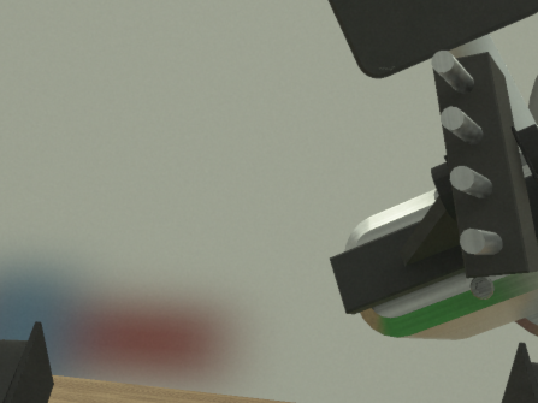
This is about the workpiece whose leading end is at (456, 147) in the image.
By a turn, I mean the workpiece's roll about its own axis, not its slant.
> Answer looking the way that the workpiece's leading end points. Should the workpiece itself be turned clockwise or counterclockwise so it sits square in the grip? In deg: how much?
Clockwise, 15°
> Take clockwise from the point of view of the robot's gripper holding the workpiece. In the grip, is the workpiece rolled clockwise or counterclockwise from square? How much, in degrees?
Counterclockwise, 15°
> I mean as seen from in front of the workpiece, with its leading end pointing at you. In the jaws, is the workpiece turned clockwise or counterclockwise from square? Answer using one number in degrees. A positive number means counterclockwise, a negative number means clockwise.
-15
